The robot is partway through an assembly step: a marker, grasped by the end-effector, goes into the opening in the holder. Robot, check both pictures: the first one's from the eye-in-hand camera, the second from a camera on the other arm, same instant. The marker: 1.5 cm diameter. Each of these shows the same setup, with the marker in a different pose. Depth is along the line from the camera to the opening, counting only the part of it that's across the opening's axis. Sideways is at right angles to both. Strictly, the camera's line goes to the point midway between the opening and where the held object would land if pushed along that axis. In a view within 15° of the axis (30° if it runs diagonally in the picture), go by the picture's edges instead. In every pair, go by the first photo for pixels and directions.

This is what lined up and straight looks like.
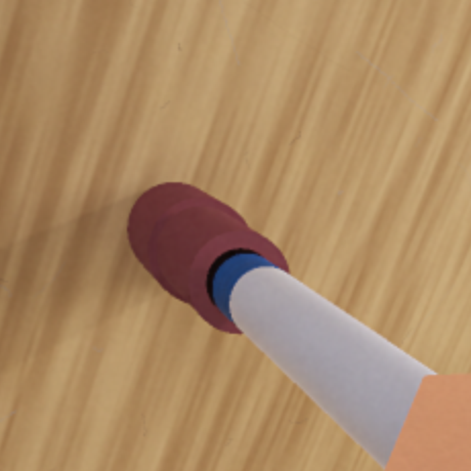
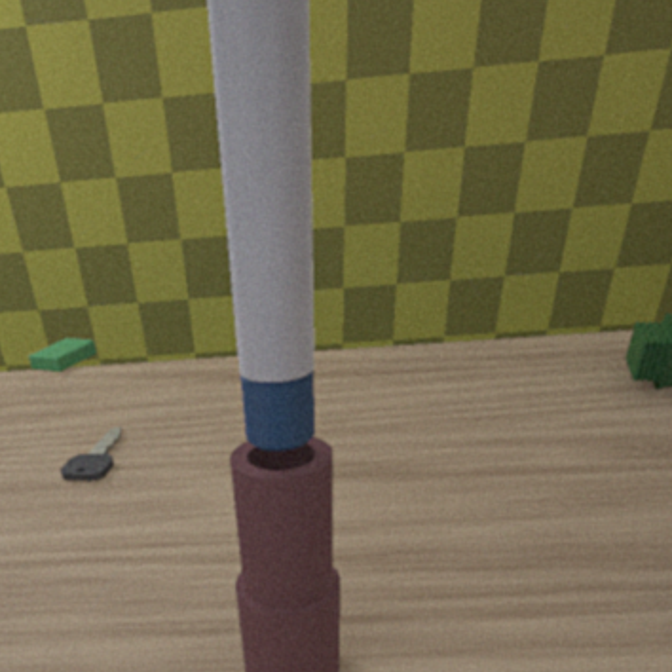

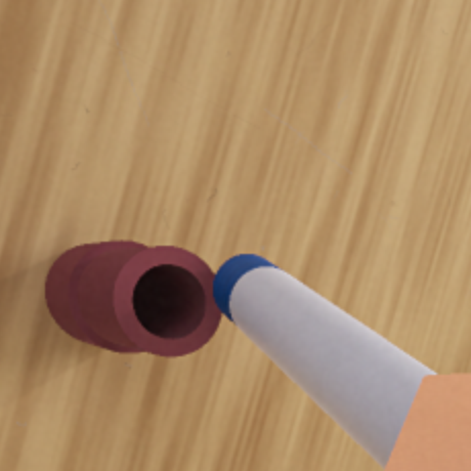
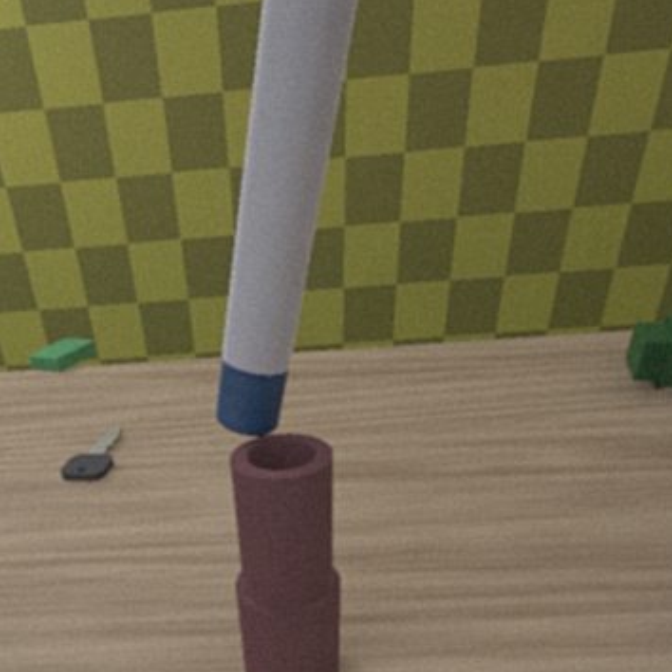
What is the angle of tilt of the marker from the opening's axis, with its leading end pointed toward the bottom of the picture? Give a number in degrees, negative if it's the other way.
-12

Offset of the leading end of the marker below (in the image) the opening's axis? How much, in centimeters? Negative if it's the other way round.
-0.41
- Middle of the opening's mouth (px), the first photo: x=170, y=302
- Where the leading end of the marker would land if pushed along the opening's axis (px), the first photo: x=243, y=287

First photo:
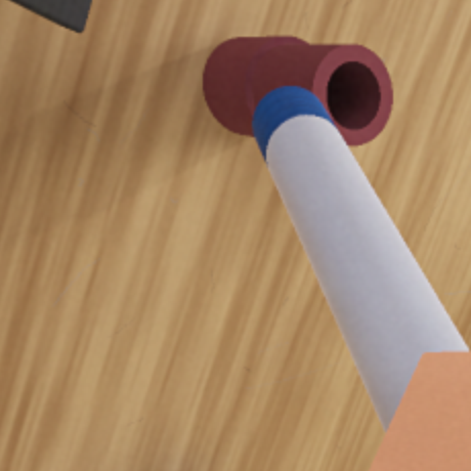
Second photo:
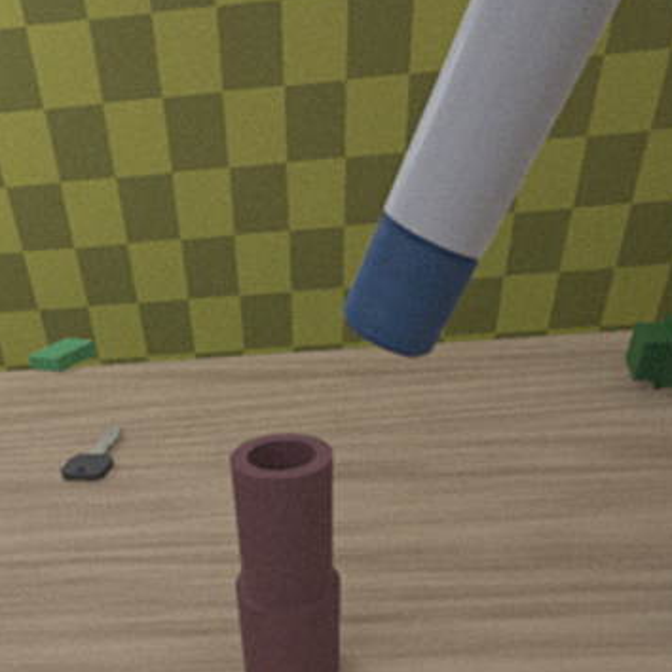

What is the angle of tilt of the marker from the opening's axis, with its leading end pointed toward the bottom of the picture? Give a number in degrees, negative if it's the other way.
-21

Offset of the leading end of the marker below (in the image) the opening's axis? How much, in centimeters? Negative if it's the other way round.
+0.67
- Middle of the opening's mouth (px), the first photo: x=353, y=96
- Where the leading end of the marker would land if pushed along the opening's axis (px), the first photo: x=226, y=113

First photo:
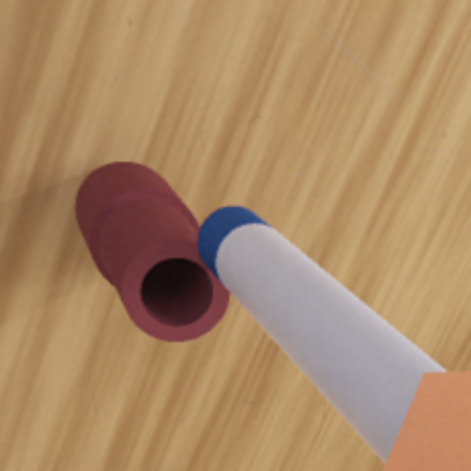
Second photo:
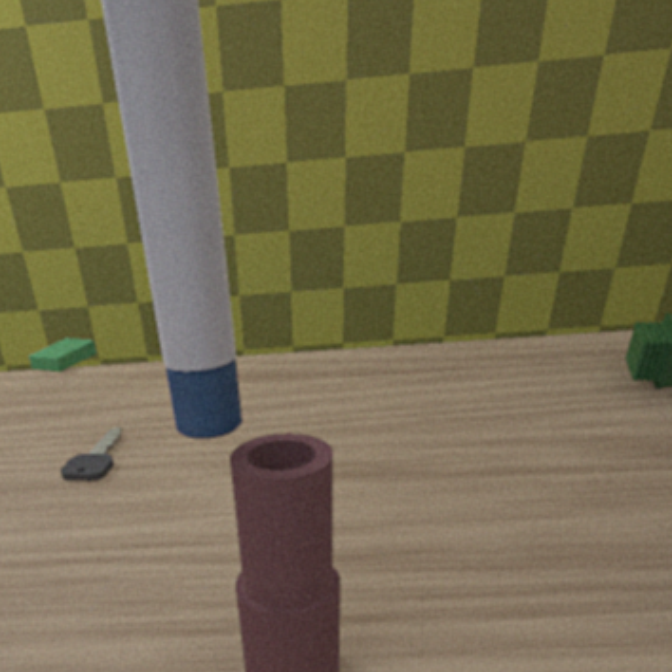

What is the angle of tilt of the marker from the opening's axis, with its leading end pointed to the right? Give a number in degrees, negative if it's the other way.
-3

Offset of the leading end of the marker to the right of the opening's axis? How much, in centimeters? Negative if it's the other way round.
+1.21
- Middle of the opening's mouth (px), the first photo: x=177, y=292
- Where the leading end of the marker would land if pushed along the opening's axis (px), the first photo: x=225, y=233

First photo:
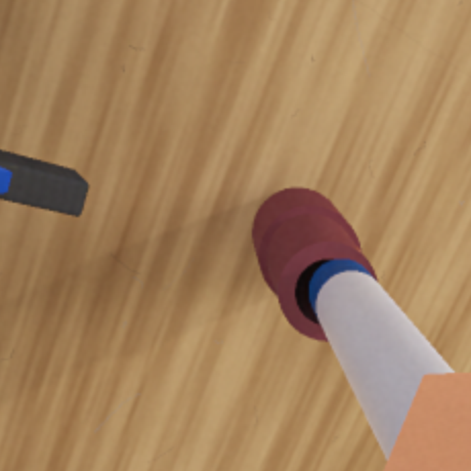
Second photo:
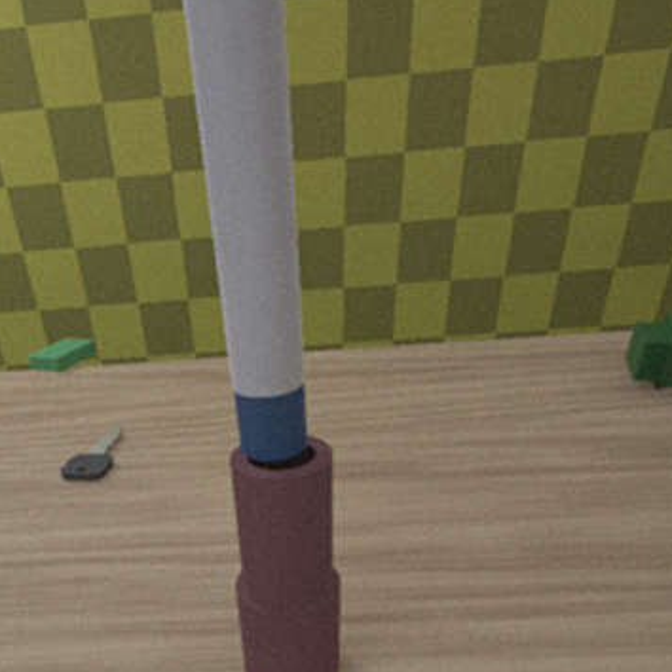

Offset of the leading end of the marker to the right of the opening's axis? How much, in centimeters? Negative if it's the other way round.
+0.26
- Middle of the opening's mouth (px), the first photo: x=329, y=292
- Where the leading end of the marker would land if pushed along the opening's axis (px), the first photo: x=341, y=290
